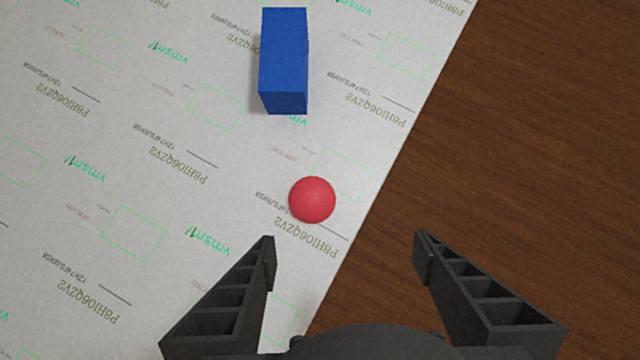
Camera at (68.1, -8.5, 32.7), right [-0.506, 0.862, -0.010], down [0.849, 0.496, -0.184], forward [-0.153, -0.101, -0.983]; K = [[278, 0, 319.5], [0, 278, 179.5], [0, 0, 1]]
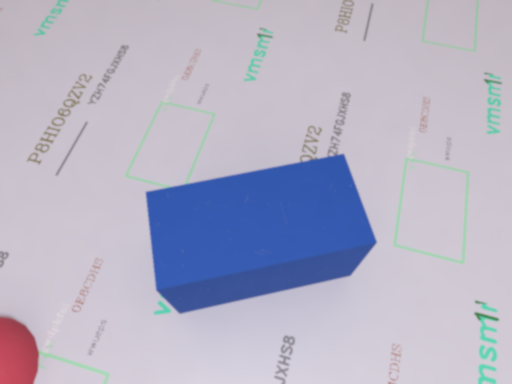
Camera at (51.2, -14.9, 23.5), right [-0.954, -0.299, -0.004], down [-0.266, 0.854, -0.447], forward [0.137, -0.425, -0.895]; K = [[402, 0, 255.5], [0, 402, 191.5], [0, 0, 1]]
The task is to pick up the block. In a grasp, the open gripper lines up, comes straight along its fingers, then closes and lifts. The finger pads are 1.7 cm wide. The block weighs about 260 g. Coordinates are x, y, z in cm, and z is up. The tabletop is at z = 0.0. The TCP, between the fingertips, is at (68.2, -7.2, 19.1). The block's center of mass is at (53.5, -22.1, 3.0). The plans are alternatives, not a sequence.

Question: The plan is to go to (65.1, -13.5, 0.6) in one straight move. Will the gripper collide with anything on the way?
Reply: Yes

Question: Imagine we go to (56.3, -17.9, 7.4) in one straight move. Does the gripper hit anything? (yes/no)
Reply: no

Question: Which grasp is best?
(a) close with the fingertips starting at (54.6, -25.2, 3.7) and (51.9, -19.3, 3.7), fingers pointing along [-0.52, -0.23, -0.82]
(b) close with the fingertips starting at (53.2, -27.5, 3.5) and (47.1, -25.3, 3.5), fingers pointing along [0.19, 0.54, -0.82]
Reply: (a)

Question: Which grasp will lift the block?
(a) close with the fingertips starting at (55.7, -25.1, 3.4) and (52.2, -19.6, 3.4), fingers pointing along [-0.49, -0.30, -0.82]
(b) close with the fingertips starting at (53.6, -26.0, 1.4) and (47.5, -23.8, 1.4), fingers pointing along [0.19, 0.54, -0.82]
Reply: (a)

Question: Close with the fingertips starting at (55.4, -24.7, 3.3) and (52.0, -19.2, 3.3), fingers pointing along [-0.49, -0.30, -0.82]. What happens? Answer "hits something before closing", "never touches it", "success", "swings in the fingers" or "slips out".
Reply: success

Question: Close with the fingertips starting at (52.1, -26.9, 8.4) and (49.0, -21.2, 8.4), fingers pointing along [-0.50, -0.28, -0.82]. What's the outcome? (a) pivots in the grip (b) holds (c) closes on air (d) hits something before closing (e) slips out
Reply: c

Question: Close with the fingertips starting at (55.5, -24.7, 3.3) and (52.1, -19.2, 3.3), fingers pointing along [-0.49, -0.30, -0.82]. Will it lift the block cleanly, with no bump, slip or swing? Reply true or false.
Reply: true

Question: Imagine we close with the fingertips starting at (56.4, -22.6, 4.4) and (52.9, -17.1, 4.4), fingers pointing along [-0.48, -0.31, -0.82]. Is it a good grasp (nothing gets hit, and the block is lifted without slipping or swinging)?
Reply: No.

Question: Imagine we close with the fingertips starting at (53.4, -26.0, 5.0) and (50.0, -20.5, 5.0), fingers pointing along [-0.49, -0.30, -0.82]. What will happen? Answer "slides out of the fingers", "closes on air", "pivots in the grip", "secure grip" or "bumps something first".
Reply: secure grip

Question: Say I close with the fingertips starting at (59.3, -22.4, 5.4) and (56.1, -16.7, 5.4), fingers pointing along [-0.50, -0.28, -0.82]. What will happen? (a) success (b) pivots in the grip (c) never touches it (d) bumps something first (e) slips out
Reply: a
